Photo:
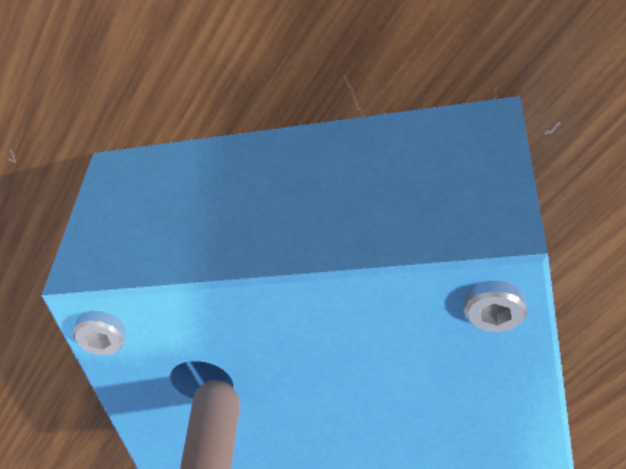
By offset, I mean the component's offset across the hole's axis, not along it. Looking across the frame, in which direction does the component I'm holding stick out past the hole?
To the right.

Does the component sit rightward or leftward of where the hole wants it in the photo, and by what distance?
Rightward, 2.1 mm
